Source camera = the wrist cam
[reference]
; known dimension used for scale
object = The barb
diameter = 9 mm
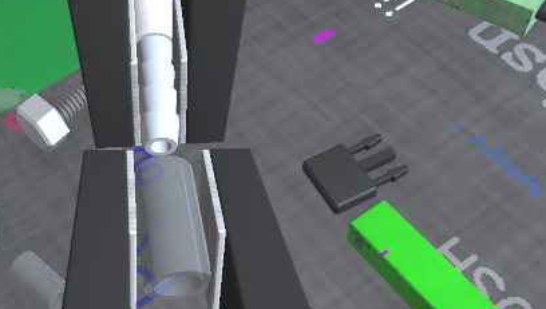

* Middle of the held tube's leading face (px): (160, 172)
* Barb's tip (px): (161, 146)
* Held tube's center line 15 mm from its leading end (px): (170, 235)
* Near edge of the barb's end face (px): (160, 137)
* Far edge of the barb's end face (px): (161, 155)
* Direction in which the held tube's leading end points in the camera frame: [-0.11, -0.79, 0.60]
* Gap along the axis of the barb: 4.6 mm
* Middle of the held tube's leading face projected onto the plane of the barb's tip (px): (159, 153)
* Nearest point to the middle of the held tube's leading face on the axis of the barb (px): (162, 165)
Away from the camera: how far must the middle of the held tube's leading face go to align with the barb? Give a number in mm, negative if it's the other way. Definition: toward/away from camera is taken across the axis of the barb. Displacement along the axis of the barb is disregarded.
-2.7
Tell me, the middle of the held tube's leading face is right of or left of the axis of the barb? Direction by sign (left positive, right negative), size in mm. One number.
0.5
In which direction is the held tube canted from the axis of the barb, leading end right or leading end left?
Left
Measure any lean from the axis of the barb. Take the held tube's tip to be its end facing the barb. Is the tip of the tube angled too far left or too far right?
Too far left
